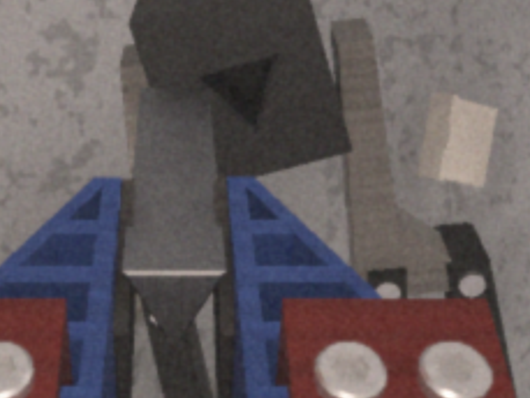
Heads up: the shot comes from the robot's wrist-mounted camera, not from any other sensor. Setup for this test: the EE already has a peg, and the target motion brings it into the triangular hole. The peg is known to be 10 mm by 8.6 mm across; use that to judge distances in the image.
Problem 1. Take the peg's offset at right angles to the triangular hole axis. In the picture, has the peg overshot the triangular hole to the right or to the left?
It has overshot to the left.
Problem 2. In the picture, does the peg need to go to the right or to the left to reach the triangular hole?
It needs to go to the right.
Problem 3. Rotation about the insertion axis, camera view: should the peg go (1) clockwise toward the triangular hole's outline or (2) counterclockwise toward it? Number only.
2
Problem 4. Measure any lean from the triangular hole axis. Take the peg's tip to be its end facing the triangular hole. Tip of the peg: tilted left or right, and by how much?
Left by 3°
